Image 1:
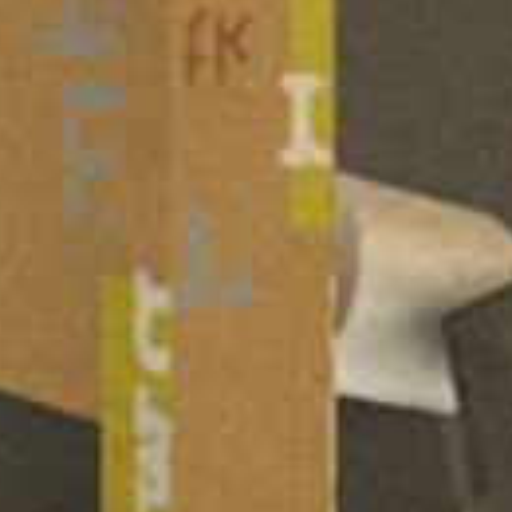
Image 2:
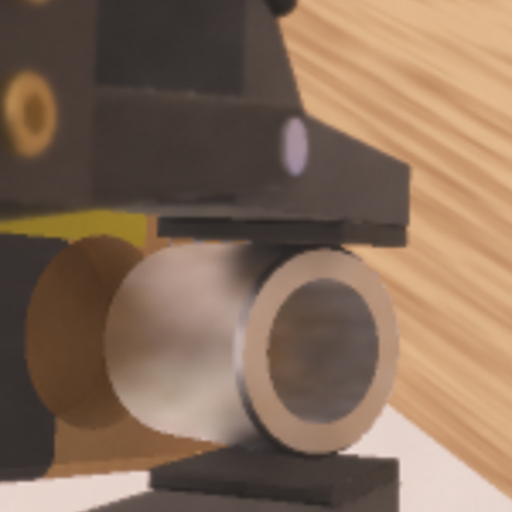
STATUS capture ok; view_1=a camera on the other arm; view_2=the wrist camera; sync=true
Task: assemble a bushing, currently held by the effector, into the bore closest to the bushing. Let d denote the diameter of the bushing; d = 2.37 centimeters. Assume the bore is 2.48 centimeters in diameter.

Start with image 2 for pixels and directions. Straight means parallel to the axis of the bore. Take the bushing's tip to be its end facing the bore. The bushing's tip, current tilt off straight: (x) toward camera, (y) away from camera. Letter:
y
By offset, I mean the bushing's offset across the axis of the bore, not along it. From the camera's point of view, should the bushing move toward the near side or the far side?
Toward the near side.
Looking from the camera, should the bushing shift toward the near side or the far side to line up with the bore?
Near side
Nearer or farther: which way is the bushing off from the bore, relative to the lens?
Farther
